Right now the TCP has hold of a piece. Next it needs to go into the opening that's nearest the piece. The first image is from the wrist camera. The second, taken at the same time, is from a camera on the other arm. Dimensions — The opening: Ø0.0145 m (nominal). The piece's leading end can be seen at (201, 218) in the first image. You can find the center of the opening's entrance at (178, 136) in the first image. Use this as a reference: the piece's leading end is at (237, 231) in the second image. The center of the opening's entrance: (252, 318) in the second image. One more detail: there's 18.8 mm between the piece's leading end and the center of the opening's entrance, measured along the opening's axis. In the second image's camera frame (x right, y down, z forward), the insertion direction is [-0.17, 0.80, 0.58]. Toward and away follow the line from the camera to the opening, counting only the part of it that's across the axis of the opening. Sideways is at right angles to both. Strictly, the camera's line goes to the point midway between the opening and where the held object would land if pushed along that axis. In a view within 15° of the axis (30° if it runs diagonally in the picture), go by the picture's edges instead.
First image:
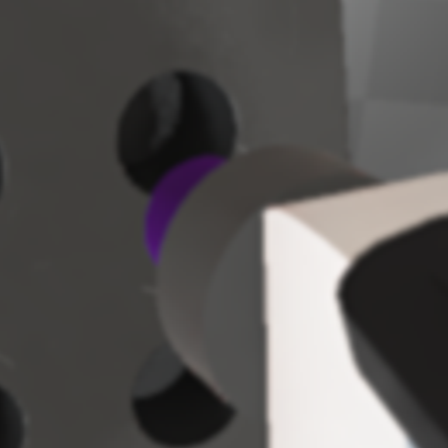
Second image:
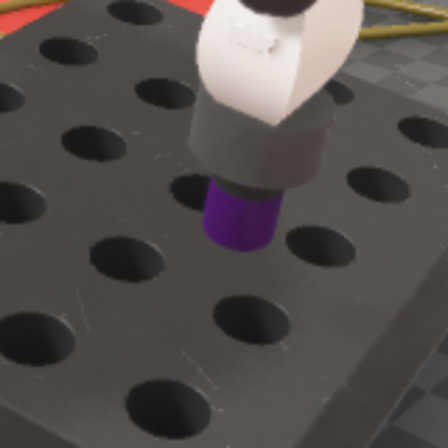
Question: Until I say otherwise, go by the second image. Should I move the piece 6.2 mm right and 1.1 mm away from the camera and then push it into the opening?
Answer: Yes. It's already straight, so go ahead.
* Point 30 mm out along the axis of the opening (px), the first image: (299, 208)
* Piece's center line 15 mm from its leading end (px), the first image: (265, 263)
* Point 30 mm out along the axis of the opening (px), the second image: (285, 183)
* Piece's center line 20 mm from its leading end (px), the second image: (259, 133)
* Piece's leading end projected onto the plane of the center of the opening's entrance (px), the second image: (218, 314)
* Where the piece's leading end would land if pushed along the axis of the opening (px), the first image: (134, 172)
